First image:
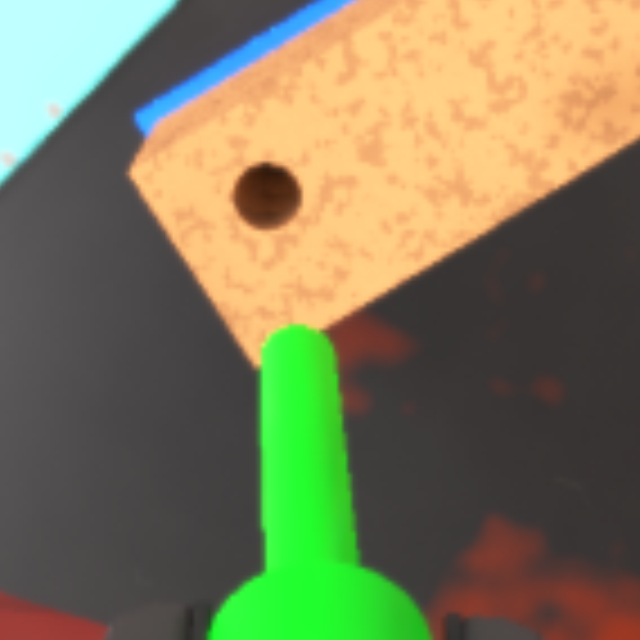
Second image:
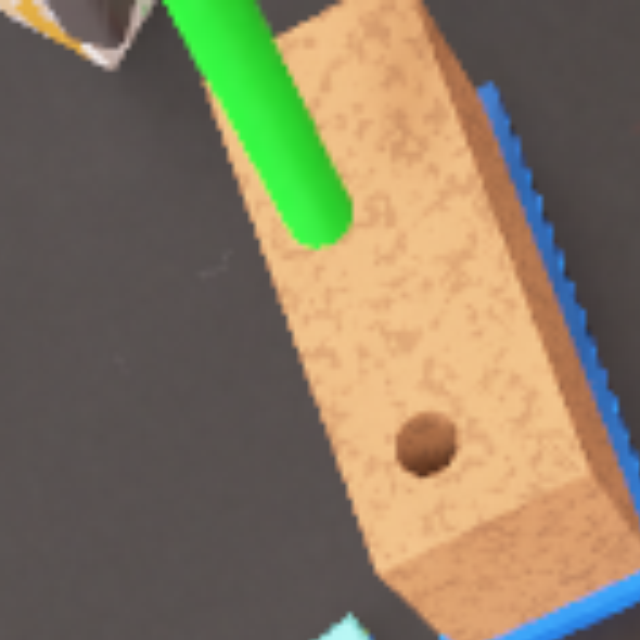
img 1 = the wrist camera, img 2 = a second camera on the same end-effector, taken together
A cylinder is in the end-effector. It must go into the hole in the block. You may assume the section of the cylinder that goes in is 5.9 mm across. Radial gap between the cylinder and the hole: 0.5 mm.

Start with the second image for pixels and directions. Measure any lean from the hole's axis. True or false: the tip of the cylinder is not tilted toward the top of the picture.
True
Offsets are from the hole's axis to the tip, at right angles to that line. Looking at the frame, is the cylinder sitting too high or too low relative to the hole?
Too high
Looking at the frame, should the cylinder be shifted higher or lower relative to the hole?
Lower
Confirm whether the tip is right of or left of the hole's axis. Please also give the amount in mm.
4.7 mm right
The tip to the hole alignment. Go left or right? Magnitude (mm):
4.7 mm left
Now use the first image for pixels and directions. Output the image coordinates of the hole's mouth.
[267, 196]
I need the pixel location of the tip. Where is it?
[297, 358]
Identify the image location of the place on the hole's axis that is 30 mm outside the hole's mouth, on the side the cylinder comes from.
[251, 271]
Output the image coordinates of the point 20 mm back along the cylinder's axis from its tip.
[305, 466]
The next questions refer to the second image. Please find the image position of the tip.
[319, 215]
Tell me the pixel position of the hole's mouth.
[426, 443]
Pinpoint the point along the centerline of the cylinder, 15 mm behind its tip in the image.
[271, 121]
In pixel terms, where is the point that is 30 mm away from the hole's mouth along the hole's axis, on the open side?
[320, 321]
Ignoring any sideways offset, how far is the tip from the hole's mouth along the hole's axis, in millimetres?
42.5 mm
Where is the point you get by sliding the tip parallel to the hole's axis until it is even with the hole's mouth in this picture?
[471, 406]
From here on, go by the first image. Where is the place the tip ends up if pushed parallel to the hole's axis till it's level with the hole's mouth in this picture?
[310, 235]
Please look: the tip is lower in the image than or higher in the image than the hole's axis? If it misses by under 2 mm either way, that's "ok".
lower
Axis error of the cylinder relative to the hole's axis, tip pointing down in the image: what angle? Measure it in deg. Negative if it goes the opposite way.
-5.8
